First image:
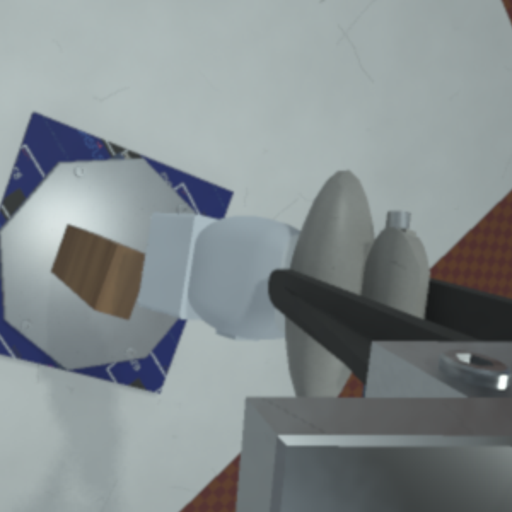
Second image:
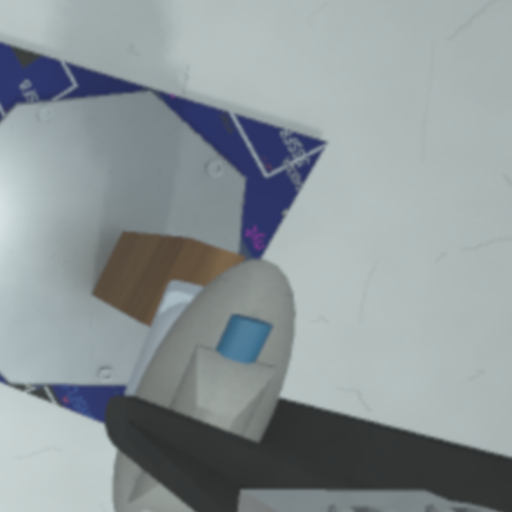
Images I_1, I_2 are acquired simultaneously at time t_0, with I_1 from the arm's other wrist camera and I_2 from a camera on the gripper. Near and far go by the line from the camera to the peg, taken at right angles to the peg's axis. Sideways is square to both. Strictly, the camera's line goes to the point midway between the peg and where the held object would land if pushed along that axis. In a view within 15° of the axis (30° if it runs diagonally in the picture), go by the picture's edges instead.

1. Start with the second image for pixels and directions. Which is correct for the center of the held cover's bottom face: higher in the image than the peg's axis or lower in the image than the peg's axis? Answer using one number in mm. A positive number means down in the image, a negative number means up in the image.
13.2

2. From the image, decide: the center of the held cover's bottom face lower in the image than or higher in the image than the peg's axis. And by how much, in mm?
13.2 mm lower

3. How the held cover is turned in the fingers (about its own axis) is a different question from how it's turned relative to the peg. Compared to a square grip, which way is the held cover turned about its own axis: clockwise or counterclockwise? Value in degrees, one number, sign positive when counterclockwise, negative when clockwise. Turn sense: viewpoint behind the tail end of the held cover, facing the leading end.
-11

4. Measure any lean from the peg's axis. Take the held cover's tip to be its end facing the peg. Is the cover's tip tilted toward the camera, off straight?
No.

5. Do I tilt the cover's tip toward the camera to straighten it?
Yes.

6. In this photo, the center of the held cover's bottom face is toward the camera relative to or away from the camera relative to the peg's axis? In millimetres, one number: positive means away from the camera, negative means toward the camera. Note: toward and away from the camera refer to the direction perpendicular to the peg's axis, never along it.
-0.7

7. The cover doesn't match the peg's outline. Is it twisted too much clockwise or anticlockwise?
anticlockwise

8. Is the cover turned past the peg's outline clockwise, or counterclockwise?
counterclockwise

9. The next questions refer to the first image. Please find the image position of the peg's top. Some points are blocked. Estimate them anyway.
[123, 283]

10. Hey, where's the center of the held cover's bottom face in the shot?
[165, 262]

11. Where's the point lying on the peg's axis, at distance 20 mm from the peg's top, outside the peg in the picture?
[148, 298]

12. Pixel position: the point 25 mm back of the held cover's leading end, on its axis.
[233, 273]

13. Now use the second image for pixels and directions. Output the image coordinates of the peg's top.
[192, 291]

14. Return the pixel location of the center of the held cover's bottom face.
[190, 347]

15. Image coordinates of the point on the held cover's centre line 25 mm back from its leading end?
[192, 375]

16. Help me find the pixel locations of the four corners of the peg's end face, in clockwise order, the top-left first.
[188, 237], [245, 256], [196, 344], [142, 324]

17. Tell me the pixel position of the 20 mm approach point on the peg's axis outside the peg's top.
[225, 301]

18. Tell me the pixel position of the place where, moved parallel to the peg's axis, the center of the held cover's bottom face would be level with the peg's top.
[163, 332]

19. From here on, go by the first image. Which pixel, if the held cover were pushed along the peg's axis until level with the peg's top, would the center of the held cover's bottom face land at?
[138, 251]
